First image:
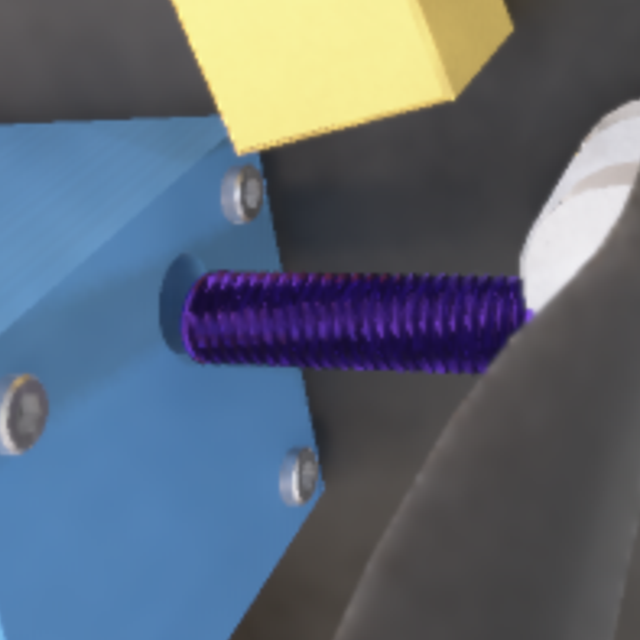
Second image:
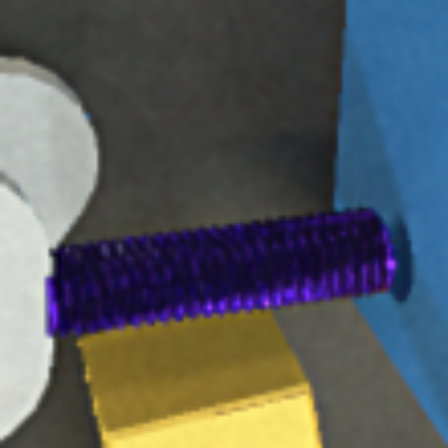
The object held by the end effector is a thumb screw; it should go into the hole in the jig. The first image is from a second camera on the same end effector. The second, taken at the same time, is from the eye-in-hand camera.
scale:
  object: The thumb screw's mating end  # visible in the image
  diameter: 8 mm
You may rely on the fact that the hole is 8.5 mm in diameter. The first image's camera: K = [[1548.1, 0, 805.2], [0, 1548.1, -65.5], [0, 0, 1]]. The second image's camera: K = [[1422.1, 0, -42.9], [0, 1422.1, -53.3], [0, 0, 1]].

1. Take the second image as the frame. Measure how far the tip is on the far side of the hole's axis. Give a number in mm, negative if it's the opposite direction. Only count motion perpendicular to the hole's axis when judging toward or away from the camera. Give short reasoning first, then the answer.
The second image: tip at (376, 249), hole at (395, 255)
The first image: tip at (207, 316), hole at (185, 302)
Let g be the gap along the axis, d the offset away from the second image's camera, and s the offset downward in the second image
s ≈ -0.6 mm
In the second image it looks 1.6 mm out along the axis: 0.94 g + 0.34 d = 1.6
In the first image it looks 1.2 mm across the axis (down is positive): -0.84 d - 0.54 s = 1.2
Solving: g = 2.1 mm, d = -1.0 mm
So: -1.0
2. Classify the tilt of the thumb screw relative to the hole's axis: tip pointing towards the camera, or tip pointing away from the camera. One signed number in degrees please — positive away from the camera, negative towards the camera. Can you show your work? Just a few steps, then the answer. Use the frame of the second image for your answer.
If it were straight, the thumb screw would be seen about 71° from end-on
It's seen about 65° from end-on
Its tail end leans 71 - 65 = 6° towards the camera, so its tip points away from the camera
So: +6
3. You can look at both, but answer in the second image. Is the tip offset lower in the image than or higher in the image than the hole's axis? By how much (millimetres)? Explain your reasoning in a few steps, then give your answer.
Tip at (376, 249), hole at (395, 255)
Gap along the axis ≈ 2.1 mm
Pushed straight in, it lands at (399, 248)
Its miss has a component of 6.3 px up in the image
Scale that way ≈ 11.34 px/mm
Offset = 6.3 / 11.34 = 0.6 mm
So: 0.6 mm higher
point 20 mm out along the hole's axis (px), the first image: (410, 296)
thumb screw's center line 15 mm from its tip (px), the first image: (366, 321)
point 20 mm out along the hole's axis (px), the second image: (178, 265)
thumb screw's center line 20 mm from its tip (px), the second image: (164, 277)
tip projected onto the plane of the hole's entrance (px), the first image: (183, 317)
